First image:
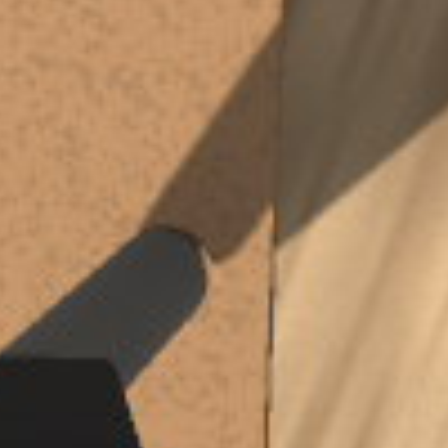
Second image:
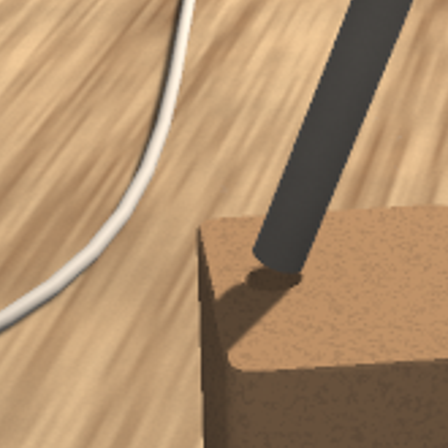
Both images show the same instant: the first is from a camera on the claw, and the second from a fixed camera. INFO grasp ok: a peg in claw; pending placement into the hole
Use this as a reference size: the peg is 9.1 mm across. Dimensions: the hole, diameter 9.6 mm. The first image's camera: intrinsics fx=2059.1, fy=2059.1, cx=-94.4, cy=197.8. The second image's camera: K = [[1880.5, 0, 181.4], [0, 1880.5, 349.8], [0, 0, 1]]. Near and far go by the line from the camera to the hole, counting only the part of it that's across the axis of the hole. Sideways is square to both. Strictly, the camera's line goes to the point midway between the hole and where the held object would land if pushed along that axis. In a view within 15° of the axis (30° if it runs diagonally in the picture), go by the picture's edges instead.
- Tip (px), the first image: (159, 278)
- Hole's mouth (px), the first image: (162, 276)
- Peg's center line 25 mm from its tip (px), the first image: (93, 343)
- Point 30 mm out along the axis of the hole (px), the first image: (209, 382)
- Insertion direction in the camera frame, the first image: [-0.01, -0.25, 0.97]
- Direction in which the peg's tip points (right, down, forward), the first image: [0.33, -0.18, 0.93]
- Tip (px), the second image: (277, 258)
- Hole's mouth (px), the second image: (272, 277)
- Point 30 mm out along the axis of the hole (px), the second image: (270, 112)
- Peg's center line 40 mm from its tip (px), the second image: (363, 47)
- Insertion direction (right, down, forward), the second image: [0.03, 0.87, 0.48]
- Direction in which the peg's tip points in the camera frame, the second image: [-0.31, 0.81, 0.49]
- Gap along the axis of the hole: 4 mm
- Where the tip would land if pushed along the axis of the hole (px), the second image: (278, 279)
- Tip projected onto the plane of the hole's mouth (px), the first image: (154, 266)
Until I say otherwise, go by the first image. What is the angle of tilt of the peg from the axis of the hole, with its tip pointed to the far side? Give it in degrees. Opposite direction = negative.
12
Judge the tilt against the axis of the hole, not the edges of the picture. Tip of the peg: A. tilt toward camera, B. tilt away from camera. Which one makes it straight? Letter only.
A
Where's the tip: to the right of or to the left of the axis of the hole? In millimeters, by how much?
0 mm
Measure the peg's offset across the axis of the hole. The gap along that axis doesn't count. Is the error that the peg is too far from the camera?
No
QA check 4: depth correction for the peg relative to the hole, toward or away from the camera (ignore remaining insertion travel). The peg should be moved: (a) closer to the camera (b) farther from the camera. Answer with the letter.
b
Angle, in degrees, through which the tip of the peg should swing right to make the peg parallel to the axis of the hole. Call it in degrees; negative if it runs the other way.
-16
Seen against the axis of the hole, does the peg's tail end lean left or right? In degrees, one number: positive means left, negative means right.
16
